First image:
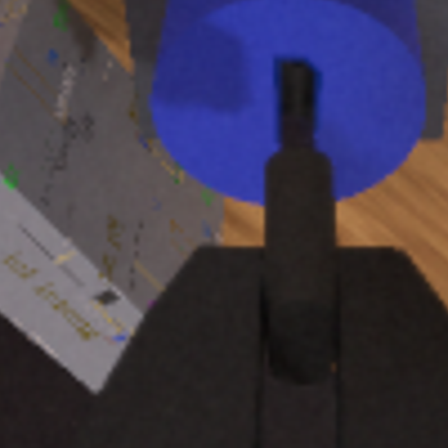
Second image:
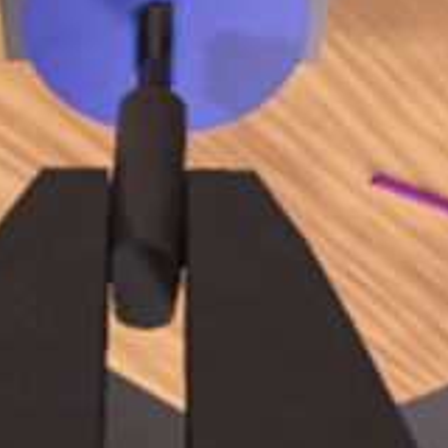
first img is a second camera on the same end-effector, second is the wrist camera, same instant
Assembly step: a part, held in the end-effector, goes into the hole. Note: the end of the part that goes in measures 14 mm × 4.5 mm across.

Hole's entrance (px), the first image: (297, 101)
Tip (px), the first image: (296, 152)
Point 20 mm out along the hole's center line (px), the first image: (296, 197)
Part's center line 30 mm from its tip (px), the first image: (301, 327)
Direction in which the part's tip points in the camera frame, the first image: [-0.02, -0.81, 0.59]
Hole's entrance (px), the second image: (154, 42)
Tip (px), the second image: (154, 95)
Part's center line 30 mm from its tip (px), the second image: (145, 268)
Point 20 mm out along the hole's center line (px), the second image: (153, 144)
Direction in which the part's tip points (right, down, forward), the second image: [0.04, -0.78, 0.63]
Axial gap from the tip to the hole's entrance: 11 mm
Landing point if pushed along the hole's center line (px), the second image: (154, 41)
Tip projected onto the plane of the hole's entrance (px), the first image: (297, 102)

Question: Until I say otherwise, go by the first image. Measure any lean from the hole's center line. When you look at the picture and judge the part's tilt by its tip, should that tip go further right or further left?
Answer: The tip should go further right.

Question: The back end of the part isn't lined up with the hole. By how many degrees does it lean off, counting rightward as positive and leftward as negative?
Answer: +1.6°

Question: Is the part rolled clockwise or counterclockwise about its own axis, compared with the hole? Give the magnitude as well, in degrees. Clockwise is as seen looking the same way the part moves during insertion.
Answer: Clockwise, 0.2°
